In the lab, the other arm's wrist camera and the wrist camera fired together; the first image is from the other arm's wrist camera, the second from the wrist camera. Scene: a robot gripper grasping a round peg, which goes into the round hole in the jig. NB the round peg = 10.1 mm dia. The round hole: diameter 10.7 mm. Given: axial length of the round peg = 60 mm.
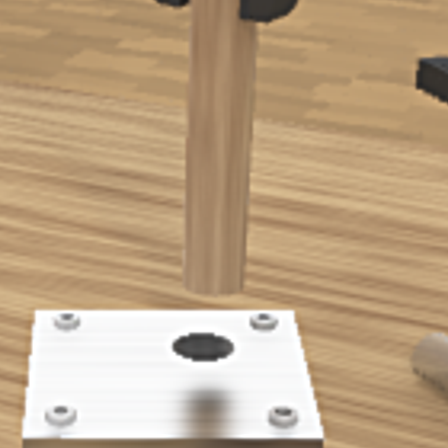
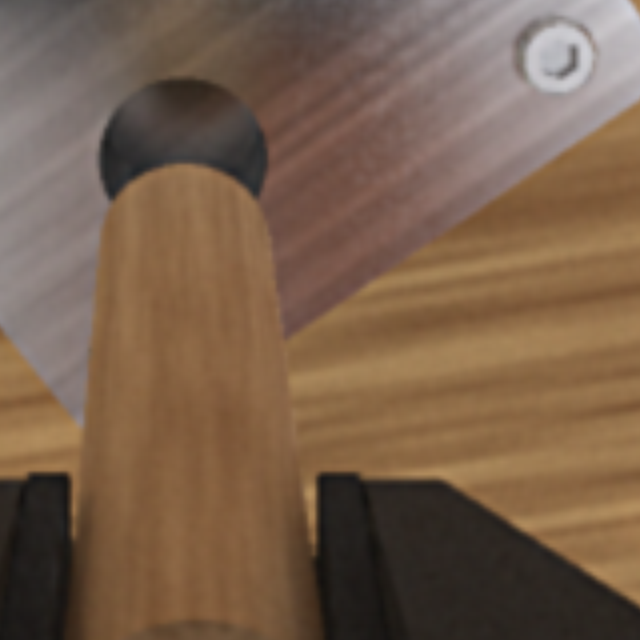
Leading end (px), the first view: (213, 283)
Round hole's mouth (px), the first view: (203, 346)
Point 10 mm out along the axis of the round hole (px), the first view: (205, 291)
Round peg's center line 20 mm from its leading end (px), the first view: (218, 166)
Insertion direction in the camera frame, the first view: [0.01, 0.86, 0.50]
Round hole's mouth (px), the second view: (183, 160)
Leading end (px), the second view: (184, 246)
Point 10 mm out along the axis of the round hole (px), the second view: (183, 205)
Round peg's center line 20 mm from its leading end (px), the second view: (187, 362)
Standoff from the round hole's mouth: 11 mm
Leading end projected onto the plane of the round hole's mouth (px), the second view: (184, 196)
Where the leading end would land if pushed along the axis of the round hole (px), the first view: (210, 341)

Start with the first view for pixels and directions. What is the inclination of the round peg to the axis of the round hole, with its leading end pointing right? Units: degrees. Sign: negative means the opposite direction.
0

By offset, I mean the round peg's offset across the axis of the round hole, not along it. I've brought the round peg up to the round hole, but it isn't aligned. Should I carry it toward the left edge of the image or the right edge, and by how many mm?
The left edge, 1 mm

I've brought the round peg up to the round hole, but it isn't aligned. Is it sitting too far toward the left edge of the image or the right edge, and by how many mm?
The right edge, 1 mm

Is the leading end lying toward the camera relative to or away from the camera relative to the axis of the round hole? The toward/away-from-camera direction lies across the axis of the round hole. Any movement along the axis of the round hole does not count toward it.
Away

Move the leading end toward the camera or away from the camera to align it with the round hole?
Toward

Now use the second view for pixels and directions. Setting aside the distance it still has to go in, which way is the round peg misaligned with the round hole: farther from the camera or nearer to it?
Farther

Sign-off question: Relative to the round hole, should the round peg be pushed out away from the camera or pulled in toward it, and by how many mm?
In toward the camera, 2 mm
